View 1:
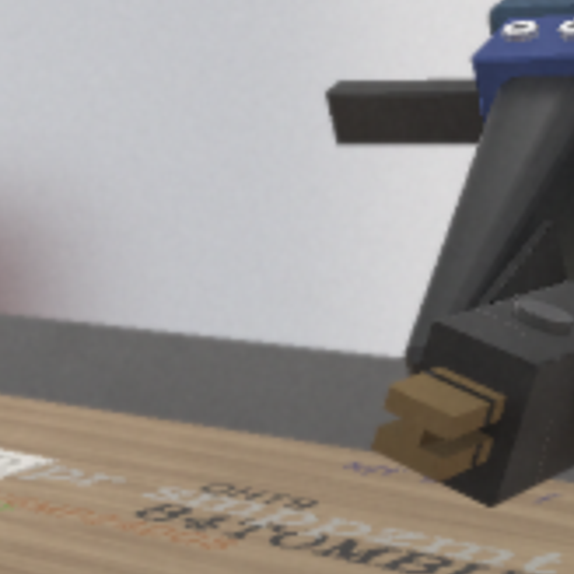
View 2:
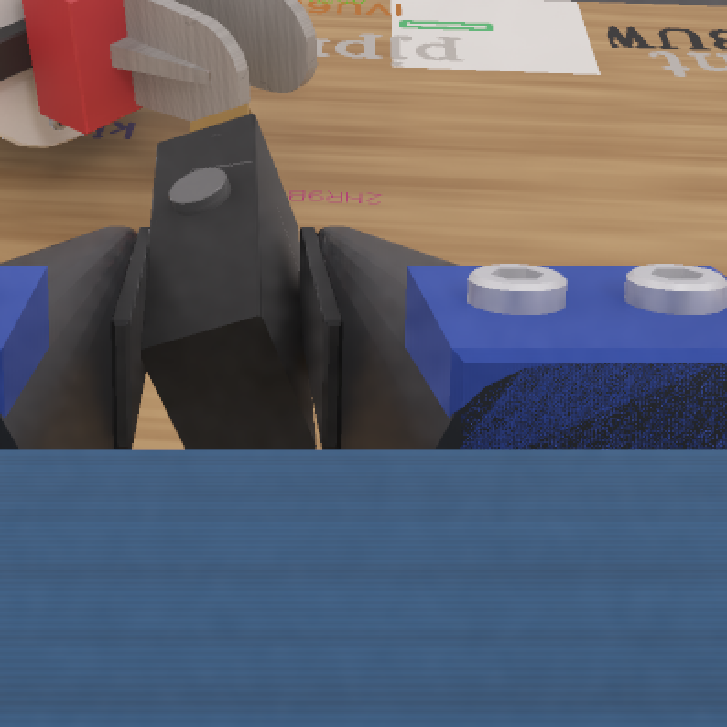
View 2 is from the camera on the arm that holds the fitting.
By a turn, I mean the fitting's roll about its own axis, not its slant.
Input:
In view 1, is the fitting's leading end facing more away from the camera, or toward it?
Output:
toward

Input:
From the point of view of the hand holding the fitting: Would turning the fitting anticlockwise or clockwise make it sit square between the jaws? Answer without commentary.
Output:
clockwise

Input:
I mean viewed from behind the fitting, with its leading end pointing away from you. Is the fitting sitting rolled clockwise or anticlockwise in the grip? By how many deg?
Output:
anticlockwise, 20 degrees
